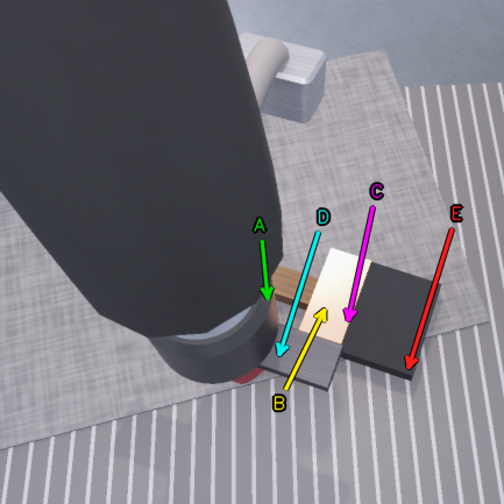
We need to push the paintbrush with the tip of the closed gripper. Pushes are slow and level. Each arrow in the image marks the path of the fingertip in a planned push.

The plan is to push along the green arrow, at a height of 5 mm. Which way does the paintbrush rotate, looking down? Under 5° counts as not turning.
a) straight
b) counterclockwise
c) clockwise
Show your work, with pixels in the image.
The push goes from (262, 241) to (267, 297).
In the image, it goes mostly down.
The center of mass is at (327, 299).
The push's line passes left of the center of mass.
Pushing down, left of the center of mass, turns it counterclockwise.
Answer: b
